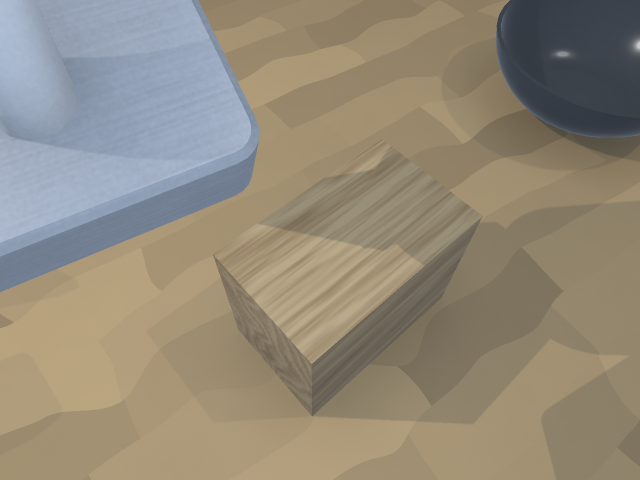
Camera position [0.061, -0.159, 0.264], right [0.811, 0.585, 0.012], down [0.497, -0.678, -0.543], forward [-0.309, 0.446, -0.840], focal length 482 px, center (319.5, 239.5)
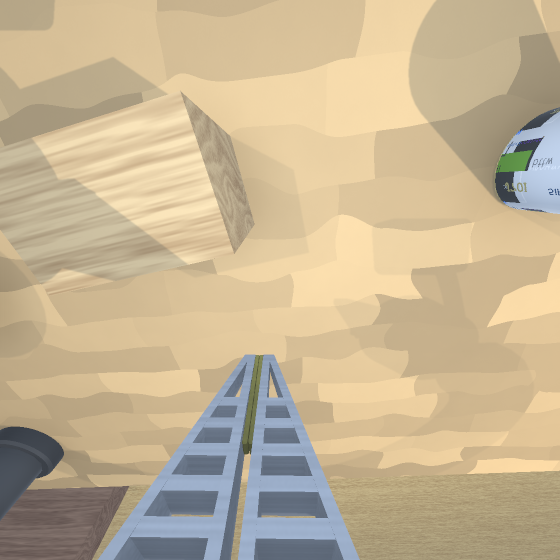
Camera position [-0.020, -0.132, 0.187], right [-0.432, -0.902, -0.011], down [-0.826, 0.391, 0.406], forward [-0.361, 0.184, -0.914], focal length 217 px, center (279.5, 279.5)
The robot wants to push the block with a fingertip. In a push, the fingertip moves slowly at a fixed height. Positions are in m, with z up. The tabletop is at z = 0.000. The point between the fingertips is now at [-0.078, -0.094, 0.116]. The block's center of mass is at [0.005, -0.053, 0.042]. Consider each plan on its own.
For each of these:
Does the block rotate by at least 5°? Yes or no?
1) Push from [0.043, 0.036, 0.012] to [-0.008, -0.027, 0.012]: Yes
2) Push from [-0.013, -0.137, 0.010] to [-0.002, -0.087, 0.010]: No
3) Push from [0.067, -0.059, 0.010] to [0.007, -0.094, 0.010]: Yes
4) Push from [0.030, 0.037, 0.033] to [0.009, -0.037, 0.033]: No
